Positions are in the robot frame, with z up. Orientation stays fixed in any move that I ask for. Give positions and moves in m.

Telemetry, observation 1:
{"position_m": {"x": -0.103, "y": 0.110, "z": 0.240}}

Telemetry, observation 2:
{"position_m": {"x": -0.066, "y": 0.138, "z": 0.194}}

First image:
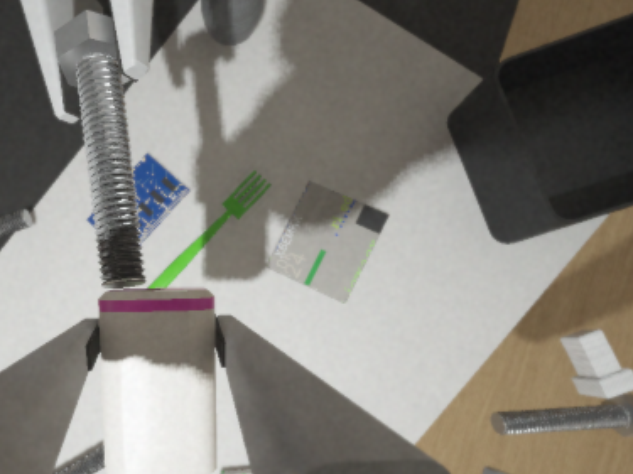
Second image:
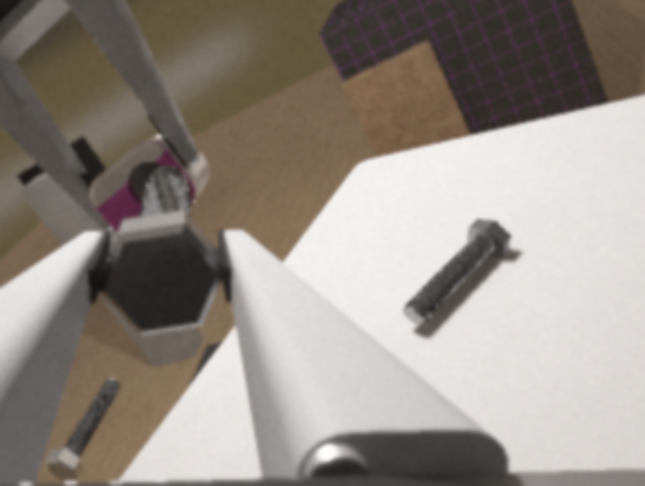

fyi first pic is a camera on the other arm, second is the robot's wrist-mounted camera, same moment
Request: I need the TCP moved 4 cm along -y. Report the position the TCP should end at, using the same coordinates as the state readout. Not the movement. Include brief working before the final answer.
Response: Now at {"x": -0.066, "y": 0.138, "z": 0.194}
Move by {"x": 0.000, "y": -0.040, "z": 0.000}
x: -0.066 + 0.000 = -0.066
y: 0.138 - 0.040 = 0.098
z: 0.194 + 0.000 = 0.194
Final answer: {"x": -0.066, "y": 0.098, "z": 0.194}
